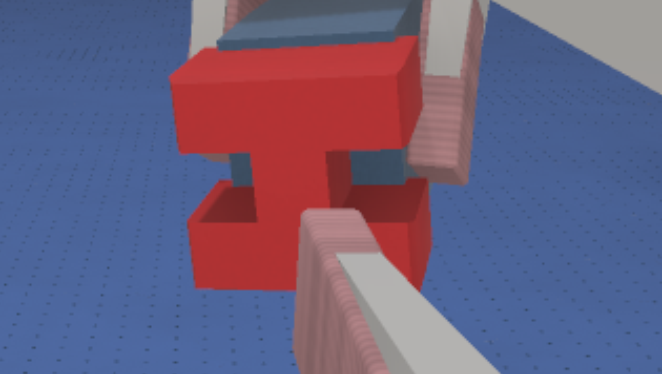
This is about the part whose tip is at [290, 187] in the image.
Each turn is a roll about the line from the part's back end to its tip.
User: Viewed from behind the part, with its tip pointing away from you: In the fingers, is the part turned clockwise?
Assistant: Yes
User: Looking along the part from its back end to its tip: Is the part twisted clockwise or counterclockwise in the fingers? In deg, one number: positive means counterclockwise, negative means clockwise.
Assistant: -6
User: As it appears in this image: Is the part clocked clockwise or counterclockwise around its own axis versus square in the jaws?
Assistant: Counterclockwise
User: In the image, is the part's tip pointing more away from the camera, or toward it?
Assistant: Toward
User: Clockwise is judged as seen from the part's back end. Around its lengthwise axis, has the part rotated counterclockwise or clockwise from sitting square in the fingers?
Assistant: Clockwise
